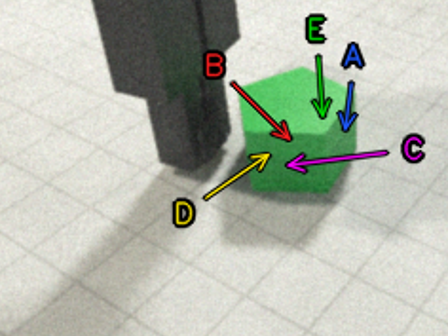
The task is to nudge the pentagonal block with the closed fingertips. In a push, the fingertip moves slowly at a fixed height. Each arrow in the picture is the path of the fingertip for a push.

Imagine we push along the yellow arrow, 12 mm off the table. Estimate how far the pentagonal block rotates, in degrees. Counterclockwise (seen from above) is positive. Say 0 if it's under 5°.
0
